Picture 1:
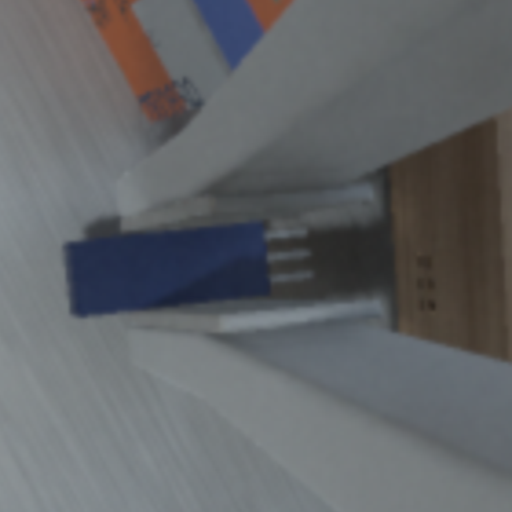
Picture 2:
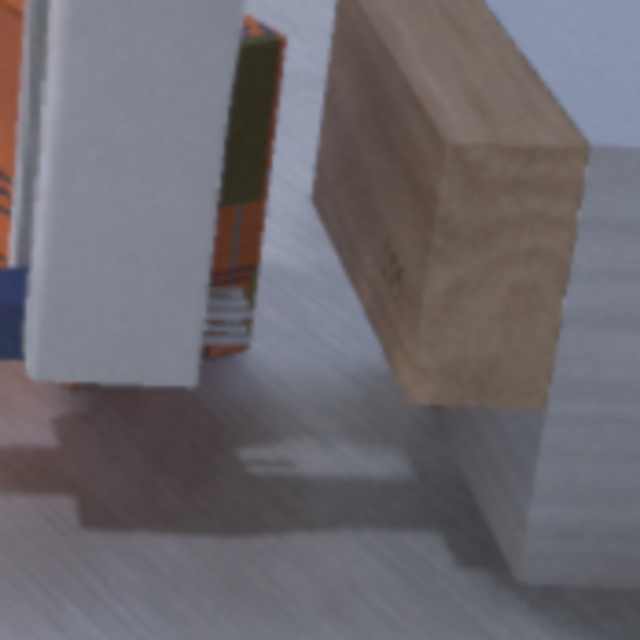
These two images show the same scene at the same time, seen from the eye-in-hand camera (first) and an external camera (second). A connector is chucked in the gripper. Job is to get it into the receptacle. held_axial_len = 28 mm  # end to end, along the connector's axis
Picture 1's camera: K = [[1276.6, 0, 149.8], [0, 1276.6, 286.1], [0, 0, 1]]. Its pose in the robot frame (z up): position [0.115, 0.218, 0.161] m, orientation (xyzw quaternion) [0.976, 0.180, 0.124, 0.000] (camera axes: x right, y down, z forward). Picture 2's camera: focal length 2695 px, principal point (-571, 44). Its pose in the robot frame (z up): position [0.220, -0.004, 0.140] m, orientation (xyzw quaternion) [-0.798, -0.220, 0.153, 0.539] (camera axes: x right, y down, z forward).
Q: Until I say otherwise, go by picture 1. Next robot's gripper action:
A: Twist the connector 3 deg clockwise, as seen from its rear end. Move the connector 5 mm toward the bottom of the picture and 7 mm to the near side. Then slide it straight in.
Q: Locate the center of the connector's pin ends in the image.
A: (305, 253)
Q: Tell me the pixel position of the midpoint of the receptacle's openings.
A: (425, 283)
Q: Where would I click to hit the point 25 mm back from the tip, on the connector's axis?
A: (98, 276)
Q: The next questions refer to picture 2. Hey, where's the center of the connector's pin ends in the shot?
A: (246, 314)
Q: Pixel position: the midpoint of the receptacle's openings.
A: (391, 272)
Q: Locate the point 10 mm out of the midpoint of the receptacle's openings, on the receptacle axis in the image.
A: (281, 268)
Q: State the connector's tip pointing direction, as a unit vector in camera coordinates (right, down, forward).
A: [1.00, 0.00, -0.07]
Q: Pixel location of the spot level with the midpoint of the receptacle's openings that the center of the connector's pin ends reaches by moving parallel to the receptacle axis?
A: (371, 319)
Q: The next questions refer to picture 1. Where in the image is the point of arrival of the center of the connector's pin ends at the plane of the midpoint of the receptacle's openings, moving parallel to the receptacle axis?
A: (396, 245)
